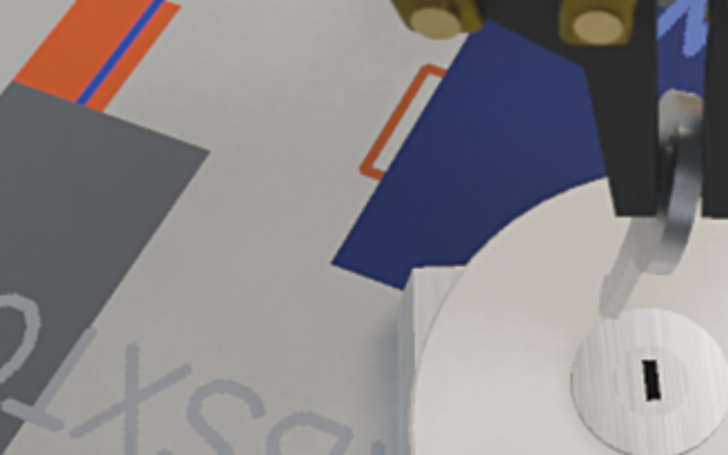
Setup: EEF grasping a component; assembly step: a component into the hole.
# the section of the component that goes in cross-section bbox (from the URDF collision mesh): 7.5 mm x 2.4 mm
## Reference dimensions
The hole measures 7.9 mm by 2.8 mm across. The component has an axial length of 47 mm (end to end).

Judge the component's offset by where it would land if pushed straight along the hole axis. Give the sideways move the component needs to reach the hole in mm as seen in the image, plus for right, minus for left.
+10 mm
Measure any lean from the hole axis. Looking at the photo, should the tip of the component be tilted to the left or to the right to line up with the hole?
To the right.
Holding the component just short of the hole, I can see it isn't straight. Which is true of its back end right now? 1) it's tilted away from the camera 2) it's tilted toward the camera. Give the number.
1
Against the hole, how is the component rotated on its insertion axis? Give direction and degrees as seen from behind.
Clockwise 8°
